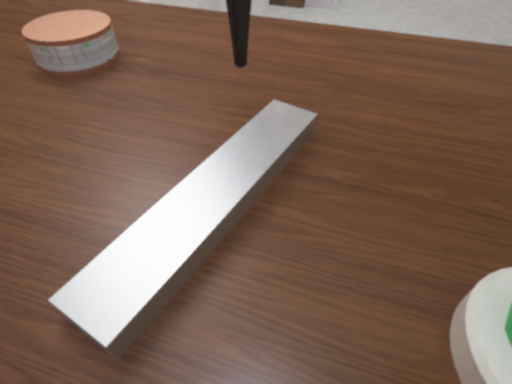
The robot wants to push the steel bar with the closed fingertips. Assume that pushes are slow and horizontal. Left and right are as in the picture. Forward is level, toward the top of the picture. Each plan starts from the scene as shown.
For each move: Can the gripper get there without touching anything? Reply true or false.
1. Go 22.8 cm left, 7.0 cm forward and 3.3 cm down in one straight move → false
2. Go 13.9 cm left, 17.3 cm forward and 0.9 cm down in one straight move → true
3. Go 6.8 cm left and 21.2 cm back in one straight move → true
